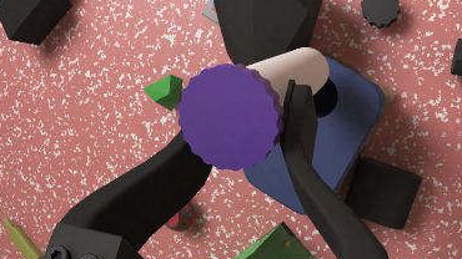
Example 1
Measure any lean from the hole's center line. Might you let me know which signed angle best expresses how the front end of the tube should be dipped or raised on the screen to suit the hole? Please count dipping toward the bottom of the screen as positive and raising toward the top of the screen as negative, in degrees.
+9.1°

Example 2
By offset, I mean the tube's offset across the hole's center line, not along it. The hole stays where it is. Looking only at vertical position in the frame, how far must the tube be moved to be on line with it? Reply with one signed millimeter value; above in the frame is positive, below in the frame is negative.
-11 mm
